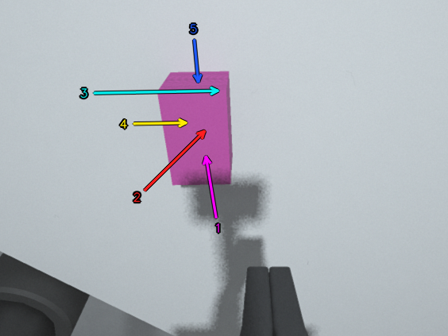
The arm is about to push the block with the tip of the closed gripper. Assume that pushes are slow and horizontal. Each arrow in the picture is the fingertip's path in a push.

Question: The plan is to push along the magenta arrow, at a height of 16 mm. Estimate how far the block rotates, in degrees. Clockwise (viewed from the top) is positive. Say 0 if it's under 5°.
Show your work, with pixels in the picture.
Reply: The push goes from (216, 217) to (206, 157).
In the picture, it goes mostly up.
The center of mass is at (200, 128).
The push's line passes through the center of mass.
Pushing up, through the center of mass, slides it with almost no turn.
Answer: 0
